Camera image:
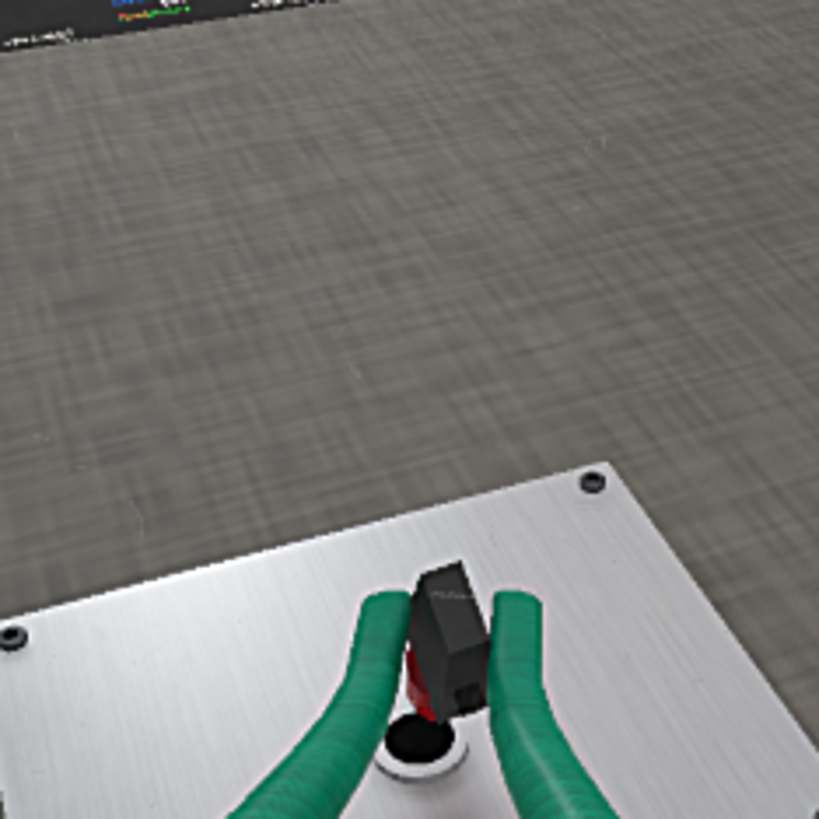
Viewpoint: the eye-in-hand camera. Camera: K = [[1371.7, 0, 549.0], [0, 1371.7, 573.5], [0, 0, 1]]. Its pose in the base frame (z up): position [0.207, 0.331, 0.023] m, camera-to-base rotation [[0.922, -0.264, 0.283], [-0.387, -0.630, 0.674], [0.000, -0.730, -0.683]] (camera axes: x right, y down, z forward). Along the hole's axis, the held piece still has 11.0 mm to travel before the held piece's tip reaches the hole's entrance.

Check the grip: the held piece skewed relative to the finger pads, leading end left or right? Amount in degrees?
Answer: left, 6°
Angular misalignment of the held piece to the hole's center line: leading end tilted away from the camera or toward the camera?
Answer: away
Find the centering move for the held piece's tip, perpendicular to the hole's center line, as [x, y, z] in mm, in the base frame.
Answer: [-3.8, 1.0, 0.0]
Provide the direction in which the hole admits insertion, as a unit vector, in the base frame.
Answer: [0.00, 0.00, -1.00]
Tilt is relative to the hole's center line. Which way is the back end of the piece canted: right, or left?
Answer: It's canted right.
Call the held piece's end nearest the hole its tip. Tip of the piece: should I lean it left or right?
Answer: Right.
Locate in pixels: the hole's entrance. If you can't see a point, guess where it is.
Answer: x=419, y=737
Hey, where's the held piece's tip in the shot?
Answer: x=441, y=686
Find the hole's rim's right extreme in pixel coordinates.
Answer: x=454, y=734
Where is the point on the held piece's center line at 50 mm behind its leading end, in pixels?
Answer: x=453, y=620
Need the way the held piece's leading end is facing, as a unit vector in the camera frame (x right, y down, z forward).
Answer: [-0.10, 0.23, 0.97]
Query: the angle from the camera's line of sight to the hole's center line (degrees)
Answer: 40°
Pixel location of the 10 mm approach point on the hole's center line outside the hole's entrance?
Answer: x=415, y=693
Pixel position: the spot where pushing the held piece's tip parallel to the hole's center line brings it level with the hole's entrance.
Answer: x=445, y=735
